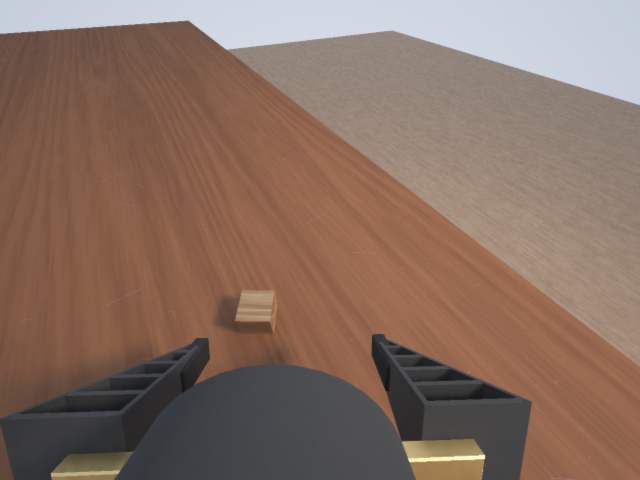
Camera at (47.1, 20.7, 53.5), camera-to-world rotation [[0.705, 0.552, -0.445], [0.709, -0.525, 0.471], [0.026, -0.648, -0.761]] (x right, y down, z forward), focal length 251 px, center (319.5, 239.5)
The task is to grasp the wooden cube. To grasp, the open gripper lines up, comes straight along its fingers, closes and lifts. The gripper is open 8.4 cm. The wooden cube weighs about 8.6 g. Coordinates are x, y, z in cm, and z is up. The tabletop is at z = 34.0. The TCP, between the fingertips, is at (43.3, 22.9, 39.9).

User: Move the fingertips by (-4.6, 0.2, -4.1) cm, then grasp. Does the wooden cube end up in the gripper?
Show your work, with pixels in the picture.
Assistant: Open fingertips: (196, 317) and (312, 315)
Their height above the table: 1.9 cm
Way in: clear.
The fingers overlap it by 0.9 cm from their tips.
Width at the pads: 2.4 cm
Once gripped, the pads press on it head-on.
Weight: about 8.6 g
Center of mass: (258, 312)
The pads can hold that.
Answer: Yes.
